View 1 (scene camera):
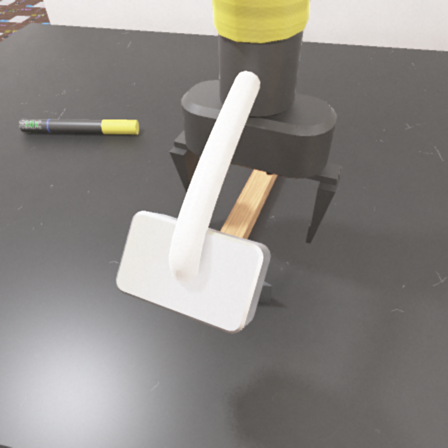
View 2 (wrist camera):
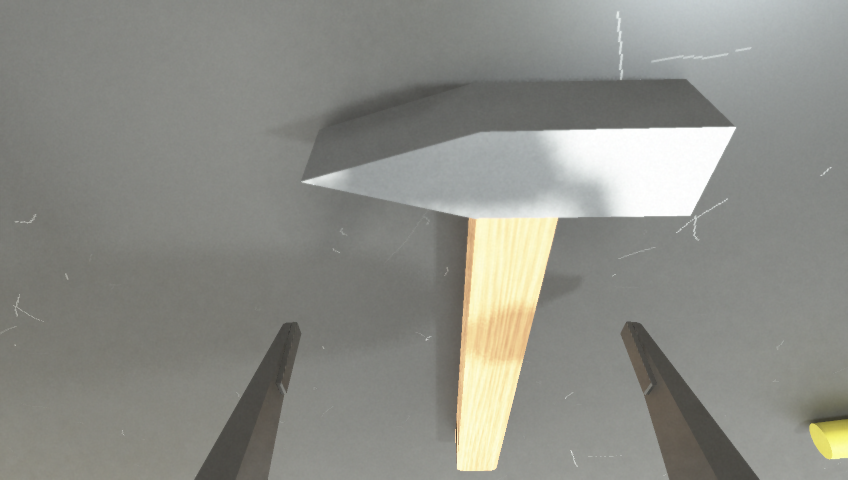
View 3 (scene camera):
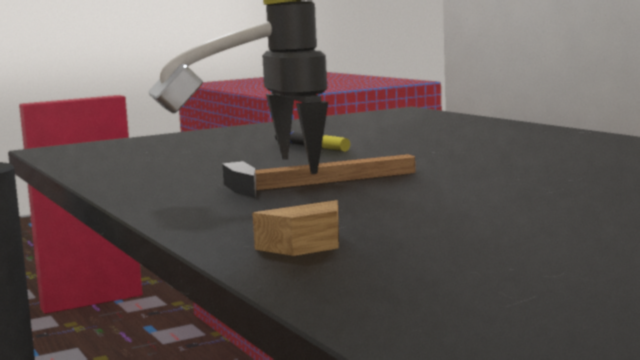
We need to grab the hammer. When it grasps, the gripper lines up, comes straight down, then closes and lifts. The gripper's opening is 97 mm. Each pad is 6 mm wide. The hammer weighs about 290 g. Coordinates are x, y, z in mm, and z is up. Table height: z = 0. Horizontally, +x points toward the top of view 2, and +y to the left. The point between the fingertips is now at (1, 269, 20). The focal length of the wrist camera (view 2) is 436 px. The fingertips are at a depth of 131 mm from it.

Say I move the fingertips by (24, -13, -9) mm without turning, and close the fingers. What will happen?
It's held firmly, and lifts cleanly.
